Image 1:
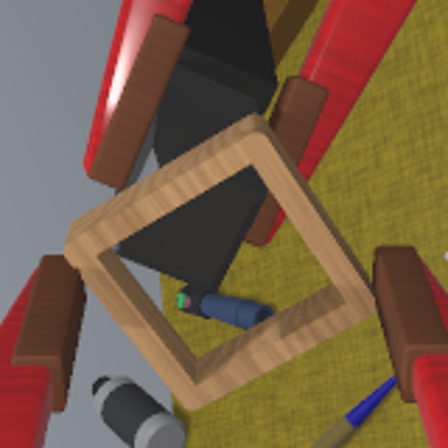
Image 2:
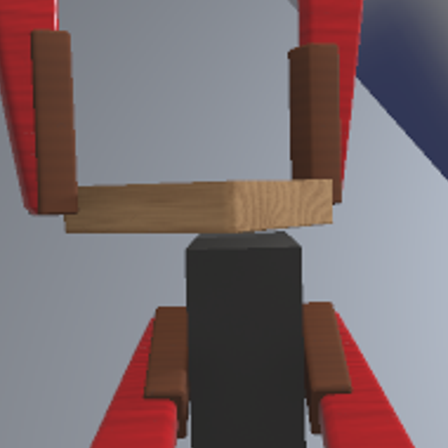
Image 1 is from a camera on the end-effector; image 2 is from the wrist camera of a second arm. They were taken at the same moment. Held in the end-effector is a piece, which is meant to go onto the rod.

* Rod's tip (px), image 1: (184, 228)
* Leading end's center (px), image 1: (222, 255)
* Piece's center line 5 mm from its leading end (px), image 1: (222, 268)
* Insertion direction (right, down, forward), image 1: [-0.02, -0.42, 0.91]
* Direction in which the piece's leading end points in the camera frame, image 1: [-0.02, -0.42, 0.91]
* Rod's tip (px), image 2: (242, 234)
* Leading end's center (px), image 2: (202, 228)
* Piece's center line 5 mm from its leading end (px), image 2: (202, 202)
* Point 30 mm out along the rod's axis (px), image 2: (237, 76)
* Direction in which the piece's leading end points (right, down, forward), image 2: [0.03, 0.99, 0.10]
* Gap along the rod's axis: 1.3 mm
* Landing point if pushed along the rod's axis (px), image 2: (203, 235)
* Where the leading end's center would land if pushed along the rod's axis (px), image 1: (221, 251)
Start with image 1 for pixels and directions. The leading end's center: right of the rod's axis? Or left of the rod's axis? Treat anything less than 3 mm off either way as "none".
Right
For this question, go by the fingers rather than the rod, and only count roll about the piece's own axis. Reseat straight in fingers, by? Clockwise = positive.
+31°
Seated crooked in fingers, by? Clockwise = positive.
-31°
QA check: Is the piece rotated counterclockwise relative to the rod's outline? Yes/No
No
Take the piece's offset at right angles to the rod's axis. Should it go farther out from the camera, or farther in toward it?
Farther in toward the camera, 4.4 mm.
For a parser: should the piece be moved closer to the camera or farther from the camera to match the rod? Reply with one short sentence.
It should be moved closer to the camera.
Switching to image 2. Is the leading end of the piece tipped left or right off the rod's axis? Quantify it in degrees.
0 degrees
